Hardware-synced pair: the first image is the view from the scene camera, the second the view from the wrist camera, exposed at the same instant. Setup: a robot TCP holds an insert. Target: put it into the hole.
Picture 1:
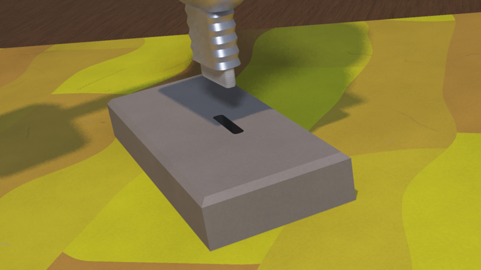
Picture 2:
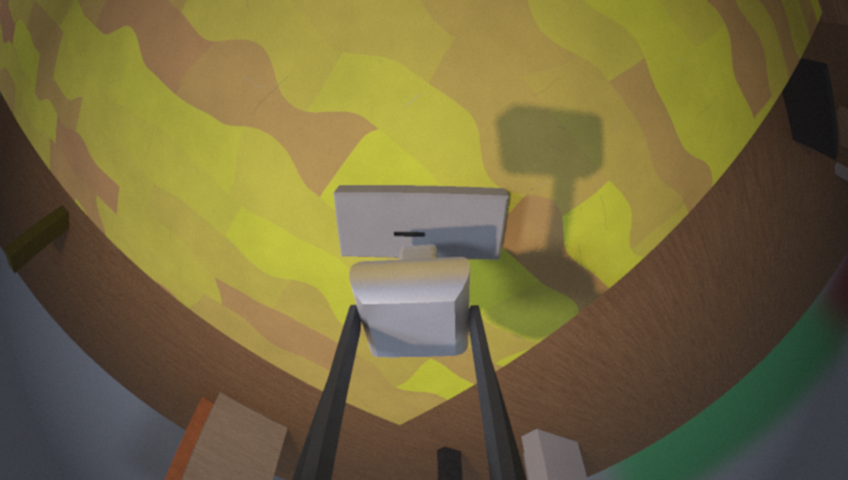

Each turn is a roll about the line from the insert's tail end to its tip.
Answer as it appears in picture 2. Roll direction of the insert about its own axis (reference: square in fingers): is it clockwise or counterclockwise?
counterclockwise
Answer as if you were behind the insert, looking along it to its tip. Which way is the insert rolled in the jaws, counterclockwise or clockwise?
counterclockwise
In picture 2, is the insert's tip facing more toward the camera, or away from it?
away
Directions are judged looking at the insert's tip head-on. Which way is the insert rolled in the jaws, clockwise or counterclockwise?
clockwise
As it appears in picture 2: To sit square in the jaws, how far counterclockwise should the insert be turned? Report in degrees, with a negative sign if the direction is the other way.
-4
